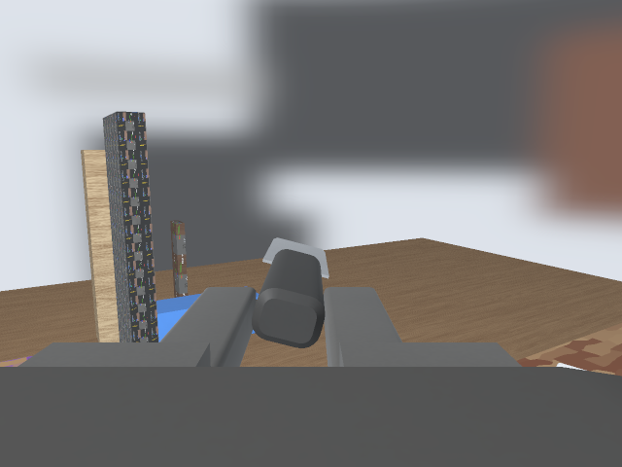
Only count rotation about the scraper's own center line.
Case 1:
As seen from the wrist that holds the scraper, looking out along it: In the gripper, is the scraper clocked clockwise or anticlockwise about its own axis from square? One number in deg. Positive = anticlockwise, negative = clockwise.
-15
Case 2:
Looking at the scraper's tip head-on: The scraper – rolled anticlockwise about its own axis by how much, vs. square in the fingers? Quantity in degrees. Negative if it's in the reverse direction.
15
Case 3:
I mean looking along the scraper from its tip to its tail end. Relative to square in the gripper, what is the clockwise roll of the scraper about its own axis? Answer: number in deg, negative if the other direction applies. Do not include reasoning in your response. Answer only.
-15
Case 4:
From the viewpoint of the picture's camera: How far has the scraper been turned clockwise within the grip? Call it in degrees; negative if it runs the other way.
15
